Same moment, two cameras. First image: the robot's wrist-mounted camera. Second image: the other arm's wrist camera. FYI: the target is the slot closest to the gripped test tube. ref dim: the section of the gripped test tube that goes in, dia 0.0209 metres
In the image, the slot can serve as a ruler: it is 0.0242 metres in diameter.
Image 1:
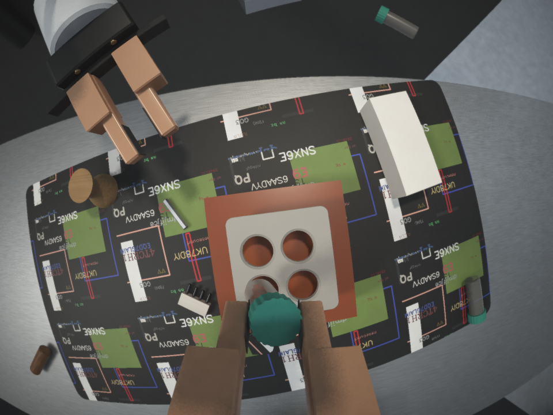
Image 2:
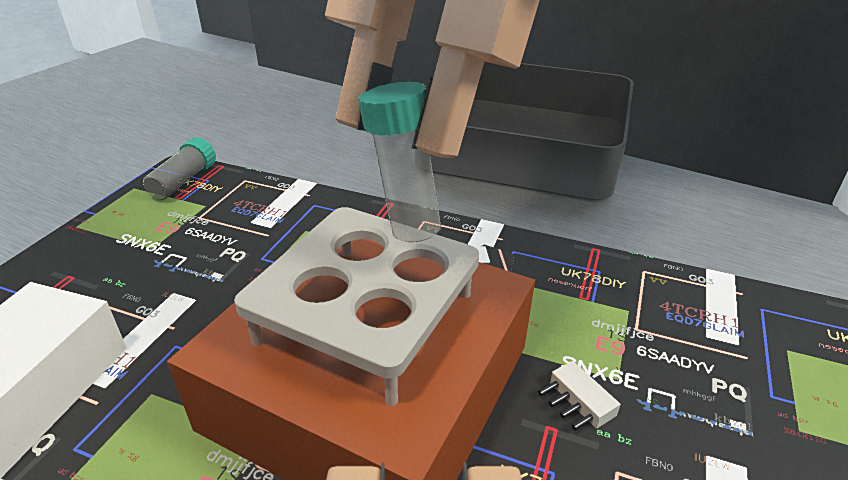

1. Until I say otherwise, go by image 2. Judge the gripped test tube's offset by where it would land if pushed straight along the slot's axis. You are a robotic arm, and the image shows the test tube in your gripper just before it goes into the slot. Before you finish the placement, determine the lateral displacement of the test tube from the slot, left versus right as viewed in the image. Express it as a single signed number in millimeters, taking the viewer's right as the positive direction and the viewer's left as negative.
-0.9 mm

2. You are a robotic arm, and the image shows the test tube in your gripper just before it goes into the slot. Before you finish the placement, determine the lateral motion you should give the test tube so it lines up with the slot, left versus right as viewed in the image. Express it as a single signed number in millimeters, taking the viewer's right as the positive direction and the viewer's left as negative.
+0.9 mm

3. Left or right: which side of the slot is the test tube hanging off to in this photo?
left

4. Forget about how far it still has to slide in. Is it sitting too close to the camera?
Yes

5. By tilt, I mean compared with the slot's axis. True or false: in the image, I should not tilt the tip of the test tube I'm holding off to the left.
False

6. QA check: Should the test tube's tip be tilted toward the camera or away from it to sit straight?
The tip should be tilted 7° away from the camera.

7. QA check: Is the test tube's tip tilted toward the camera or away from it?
The tip is tilted 7° toward the camera.
